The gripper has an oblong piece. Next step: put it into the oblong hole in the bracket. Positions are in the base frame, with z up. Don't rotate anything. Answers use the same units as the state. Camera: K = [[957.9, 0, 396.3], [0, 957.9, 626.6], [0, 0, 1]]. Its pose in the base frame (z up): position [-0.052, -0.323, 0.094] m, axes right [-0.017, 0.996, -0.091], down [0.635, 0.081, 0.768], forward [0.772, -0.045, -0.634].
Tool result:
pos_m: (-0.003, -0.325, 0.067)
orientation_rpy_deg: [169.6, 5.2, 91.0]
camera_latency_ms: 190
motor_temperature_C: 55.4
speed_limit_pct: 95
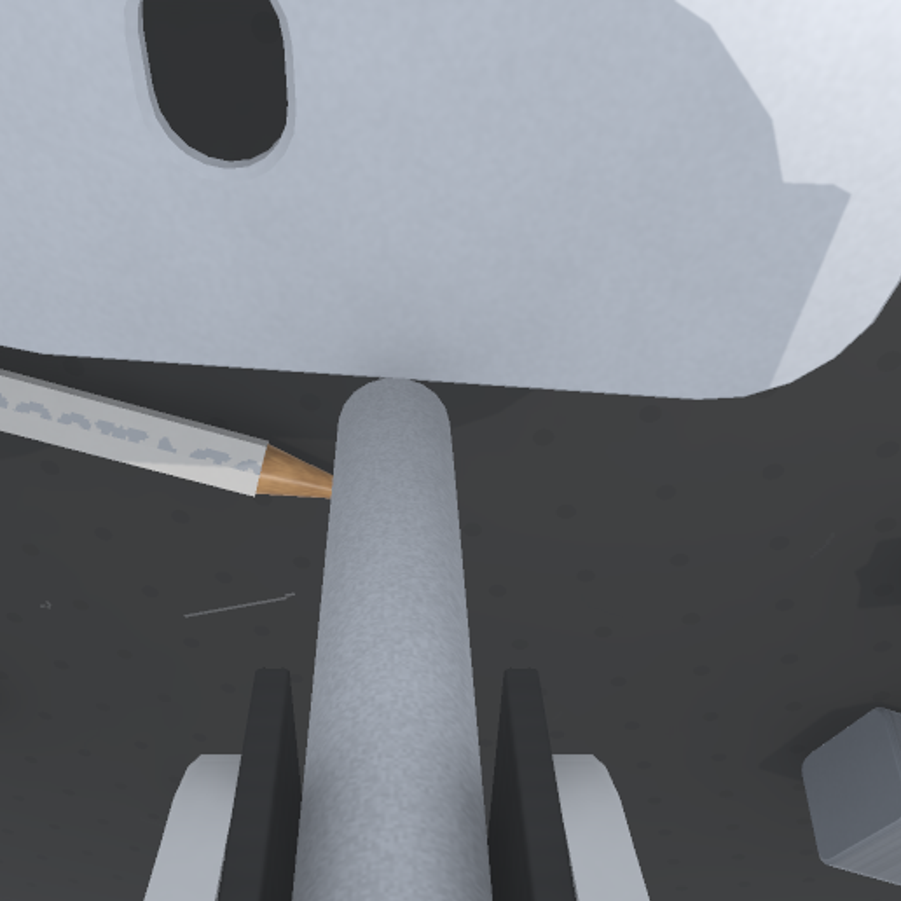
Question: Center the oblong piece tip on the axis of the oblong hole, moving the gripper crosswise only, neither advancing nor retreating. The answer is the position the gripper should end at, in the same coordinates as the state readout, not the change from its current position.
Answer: (-0.033, -0.339, 0.067)
